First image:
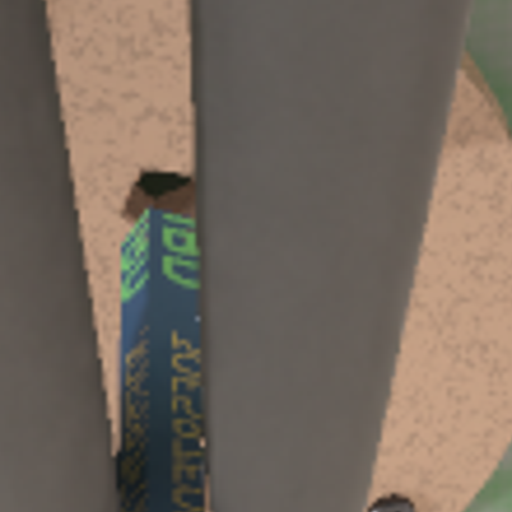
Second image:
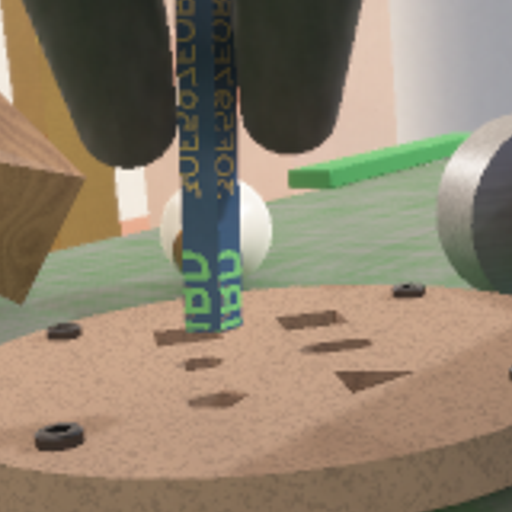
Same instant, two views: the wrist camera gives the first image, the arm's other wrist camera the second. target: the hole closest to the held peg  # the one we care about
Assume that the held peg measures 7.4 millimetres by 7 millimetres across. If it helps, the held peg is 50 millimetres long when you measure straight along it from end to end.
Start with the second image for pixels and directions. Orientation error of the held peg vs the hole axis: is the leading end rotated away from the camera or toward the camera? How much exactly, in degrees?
2° toward

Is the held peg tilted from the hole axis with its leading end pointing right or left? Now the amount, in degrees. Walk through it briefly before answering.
Leading end at (211, 328)
30 mm back along its center line: (203, 80)
If it were straight, that would be at (186, 81)
The difference has a component of 17.1 px right
At about 8.49 px/mm, that's 17.1 / 8.49 = 2.0 mm
Its back end leans asin(2.0 / 30) = 4° that way, so its leading end points left
So: 4° left

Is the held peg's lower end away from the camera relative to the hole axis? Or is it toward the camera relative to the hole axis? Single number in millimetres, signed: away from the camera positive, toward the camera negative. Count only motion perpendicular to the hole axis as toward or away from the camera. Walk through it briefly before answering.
The second image: leading end at (211, 328), hole at (214, 398)
The first image: leading end at (164, 239), hole at (164, 205)
Let g be the gap along the axis, d the offset away from the second image's camera, and s the offset to the right in the second image
s ≈ 0.4 mm
In the second image it looks 8.7 mm out along the axis: 0.96 g + 0.29 d = 8.7
In the first image it looks 3.0 mm out along the axis: 0.56 g + 0.83 d - 0.01 s = 3.0
Solving: g = 10.0 mm, d = -3.1 mm
So: -3.1
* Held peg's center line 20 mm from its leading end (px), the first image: (164, 388)
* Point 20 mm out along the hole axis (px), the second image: (199, 244)
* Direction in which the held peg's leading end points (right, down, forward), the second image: [0.01, 0.99, 0.17]
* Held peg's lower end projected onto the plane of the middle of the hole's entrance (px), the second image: (218, 405)
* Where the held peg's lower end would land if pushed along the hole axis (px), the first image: (157, 175)
